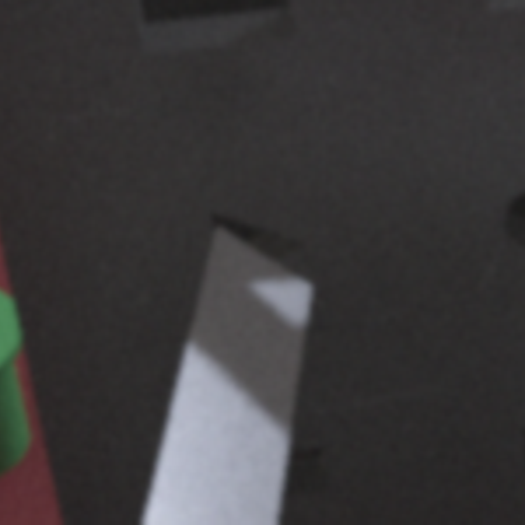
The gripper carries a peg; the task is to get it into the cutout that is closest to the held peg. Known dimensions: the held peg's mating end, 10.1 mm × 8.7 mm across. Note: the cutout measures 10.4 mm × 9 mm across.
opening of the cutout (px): [246, 249]
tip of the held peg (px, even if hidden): [247, 272]
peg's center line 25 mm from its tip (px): [203, 487]
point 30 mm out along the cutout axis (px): [272, 510]
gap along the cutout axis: 12.9 mm
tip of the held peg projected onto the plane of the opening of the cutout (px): [238, 175]
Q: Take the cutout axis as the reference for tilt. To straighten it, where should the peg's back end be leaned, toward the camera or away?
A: It should be leaned away from the camera.
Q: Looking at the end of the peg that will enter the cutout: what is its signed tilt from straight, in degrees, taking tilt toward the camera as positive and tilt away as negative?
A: -6°
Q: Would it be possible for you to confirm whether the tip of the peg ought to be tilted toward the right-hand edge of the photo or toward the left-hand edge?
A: It ought to be tilted toward the left-hand edge.
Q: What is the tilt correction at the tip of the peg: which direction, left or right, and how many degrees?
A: Left, 11°
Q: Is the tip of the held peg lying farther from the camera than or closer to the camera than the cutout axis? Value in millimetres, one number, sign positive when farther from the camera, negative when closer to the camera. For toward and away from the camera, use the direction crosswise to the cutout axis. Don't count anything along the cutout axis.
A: -9.6
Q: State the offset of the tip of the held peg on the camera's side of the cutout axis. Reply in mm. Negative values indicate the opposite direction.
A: 9.6
